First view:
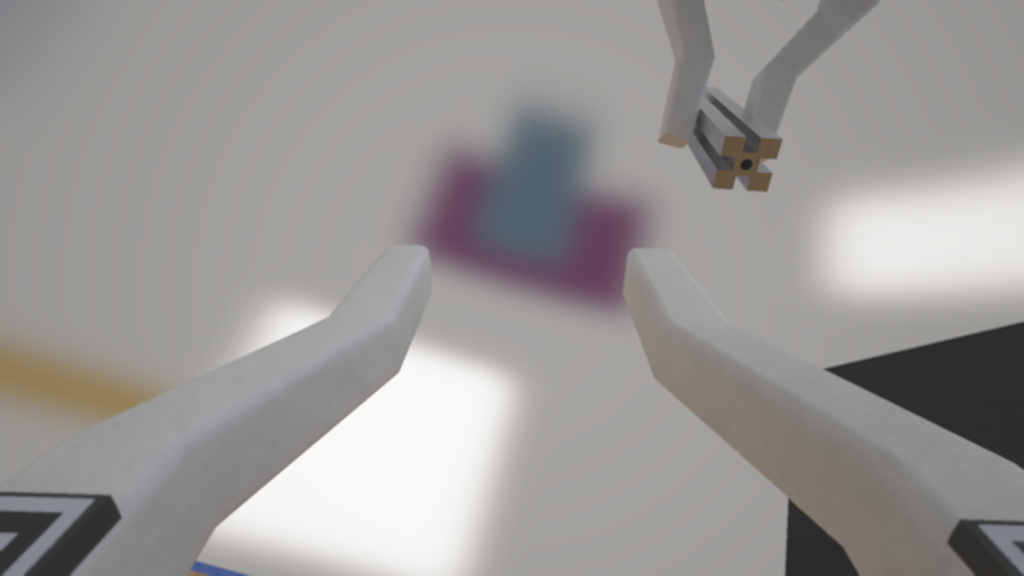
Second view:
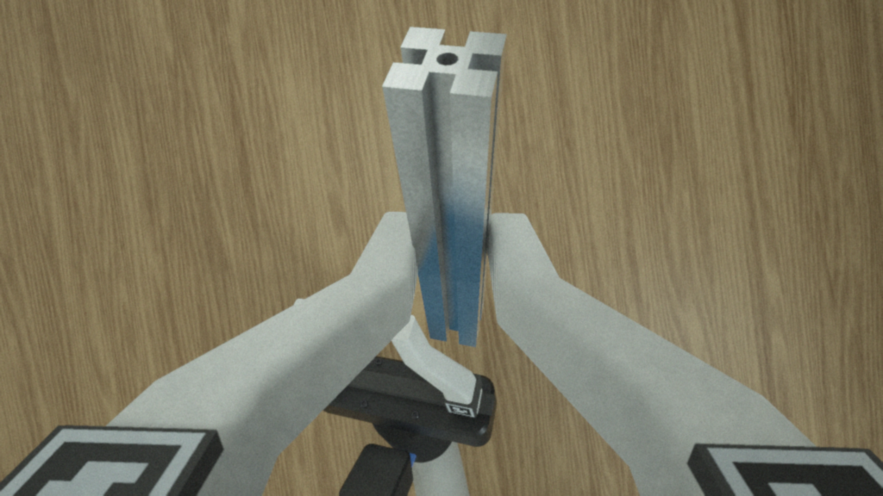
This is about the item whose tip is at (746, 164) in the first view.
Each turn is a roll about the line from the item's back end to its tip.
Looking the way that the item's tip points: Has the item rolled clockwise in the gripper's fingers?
yes
